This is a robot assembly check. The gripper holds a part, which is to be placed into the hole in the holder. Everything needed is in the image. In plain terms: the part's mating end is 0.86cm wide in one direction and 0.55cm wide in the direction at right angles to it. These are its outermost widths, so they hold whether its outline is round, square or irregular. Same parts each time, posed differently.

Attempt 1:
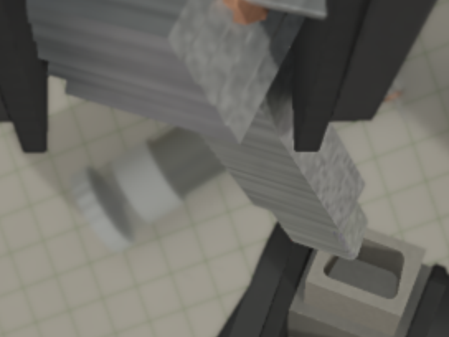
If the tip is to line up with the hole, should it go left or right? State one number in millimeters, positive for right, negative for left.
4.6
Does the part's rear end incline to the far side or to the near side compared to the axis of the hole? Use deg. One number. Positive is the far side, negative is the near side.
4
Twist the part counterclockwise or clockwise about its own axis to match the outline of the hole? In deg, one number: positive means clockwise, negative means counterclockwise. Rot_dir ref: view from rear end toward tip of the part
-5
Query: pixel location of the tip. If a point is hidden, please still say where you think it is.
[332, 231]
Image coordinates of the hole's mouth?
[366, 265]

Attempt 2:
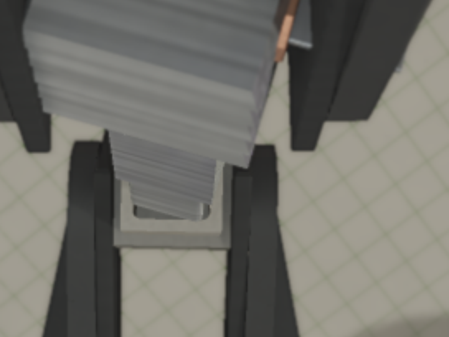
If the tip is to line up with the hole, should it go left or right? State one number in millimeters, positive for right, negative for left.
0.0
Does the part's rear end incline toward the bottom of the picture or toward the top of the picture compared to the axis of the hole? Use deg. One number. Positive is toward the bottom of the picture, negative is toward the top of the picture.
-14
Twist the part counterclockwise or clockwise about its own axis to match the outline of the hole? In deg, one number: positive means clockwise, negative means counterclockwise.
-15
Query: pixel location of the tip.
[171, 192]
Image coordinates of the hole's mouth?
[171, 193]

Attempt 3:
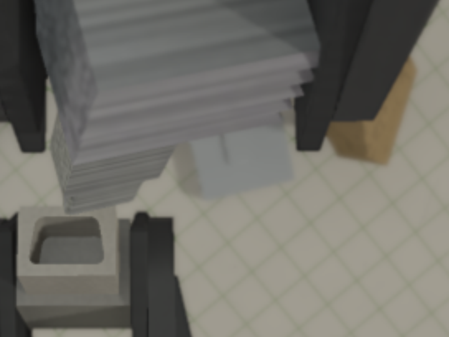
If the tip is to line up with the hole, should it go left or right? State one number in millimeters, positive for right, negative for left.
-4.9
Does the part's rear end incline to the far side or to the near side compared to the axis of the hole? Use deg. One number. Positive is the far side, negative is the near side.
-3
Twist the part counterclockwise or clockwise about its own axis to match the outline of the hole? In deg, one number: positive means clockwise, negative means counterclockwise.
15
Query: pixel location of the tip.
[94, 187]
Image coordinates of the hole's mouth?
[66, 240]

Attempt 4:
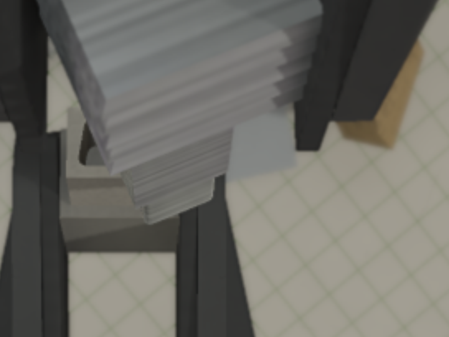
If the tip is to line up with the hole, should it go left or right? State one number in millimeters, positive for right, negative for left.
-6.3
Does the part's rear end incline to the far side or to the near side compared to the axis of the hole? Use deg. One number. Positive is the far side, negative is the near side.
-1
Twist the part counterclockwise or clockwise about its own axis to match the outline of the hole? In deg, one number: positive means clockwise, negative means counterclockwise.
23
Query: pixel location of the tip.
[171, 192]
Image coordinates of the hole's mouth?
[117, 141]

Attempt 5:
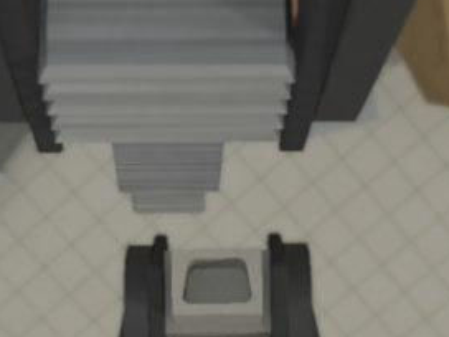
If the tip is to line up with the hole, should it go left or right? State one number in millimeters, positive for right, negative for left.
5.4
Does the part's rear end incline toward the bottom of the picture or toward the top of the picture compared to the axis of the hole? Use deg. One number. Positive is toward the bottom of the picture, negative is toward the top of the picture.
-6
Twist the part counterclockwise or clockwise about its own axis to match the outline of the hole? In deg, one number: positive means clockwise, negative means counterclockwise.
0
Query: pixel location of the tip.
[169, 192]
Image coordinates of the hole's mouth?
[216, 280]

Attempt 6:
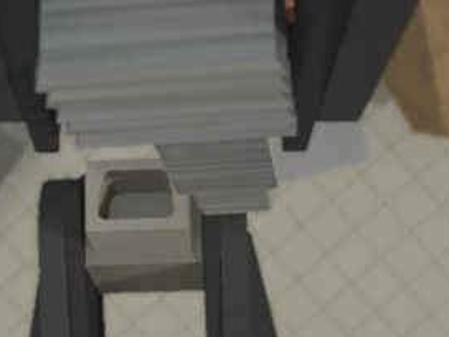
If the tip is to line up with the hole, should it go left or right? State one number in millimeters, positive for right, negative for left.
-11.9
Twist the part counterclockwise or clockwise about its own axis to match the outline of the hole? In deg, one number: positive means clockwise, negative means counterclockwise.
0
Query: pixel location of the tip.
[237, 191]
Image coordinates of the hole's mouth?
[135, 194]
